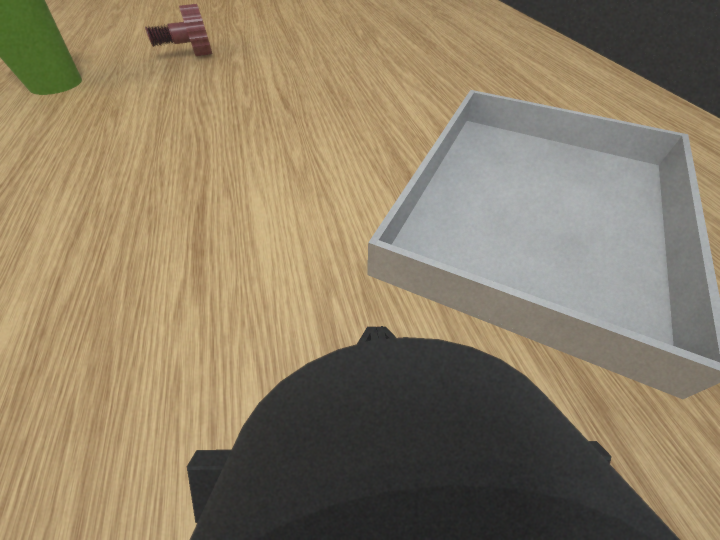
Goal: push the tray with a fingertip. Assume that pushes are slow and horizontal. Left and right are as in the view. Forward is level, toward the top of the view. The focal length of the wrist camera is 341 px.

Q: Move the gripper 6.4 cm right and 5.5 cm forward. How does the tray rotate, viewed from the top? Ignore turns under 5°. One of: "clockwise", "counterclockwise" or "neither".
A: neither

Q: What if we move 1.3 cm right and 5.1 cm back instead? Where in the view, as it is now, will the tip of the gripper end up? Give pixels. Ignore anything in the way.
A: (412, 450)

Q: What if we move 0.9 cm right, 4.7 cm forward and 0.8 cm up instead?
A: (389, 252)

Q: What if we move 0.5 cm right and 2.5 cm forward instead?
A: (384, 292)
